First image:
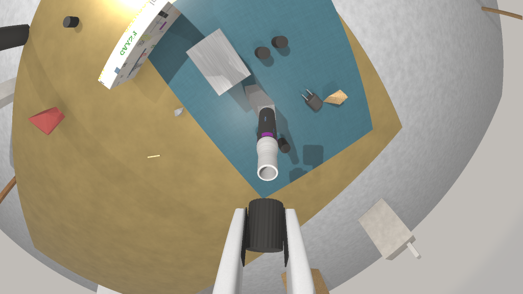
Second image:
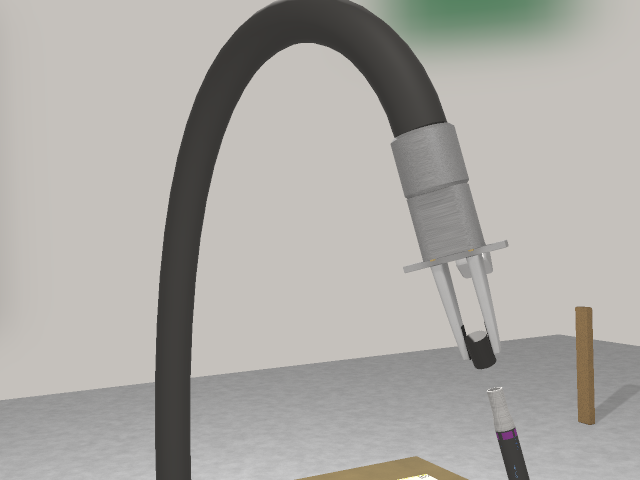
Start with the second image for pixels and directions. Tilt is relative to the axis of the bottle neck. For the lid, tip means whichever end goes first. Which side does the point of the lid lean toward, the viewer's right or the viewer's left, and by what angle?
The viewer's right, 5°
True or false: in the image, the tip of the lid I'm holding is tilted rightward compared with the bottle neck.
True
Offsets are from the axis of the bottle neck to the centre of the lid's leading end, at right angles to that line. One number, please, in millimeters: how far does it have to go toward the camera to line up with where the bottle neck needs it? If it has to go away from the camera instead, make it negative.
-3.5 mm
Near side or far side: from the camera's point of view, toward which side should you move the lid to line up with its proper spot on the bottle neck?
Far side
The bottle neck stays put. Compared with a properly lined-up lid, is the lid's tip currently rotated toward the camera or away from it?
The tip is rotated 19° away from the camera.
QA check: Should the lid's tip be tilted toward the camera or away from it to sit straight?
The tip should be tilted 19° toward the camera.
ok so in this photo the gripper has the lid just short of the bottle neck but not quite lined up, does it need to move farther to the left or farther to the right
farther to the right
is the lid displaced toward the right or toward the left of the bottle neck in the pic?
toward the left
